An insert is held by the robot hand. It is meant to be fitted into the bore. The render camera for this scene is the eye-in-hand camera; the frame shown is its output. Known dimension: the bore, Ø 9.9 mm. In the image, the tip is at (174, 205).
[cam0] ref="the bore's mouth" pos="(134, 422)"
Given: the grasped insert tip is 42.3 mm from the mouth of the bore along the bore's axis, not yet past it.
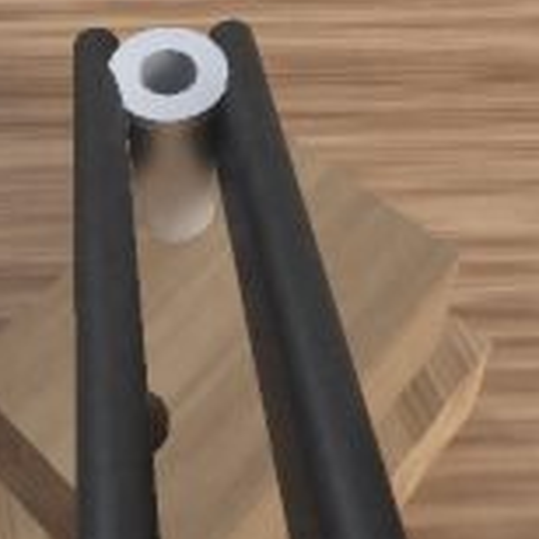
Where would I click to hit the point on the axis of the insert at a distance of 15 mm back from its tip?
(170, 123)

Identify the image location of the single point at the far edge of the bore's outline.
(134, 387)

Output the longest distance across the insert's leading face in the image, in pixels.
81

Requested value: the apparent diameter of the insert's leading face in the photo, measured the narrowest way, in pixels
69

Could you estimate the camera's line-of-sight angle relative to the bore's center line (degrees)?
27

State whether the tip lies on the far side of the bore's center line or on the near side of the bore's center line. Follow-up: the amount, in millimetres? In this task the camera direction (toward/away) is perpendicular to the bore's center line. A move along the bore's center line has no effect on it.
4.3 mm to the far side

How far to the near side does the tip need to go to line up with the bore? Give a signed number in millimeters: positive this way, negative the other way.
4.3

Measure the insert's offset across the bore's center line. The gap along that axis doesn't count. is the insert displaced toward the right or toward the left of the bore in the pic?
toward the right

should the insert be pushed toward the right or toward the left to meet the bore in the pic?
toward the left

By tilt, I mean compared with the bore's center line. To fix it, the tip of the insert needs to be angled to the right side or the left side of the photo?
It needs to be angled to the left side.

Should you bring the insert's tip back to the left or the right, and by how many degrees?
The left, 2°
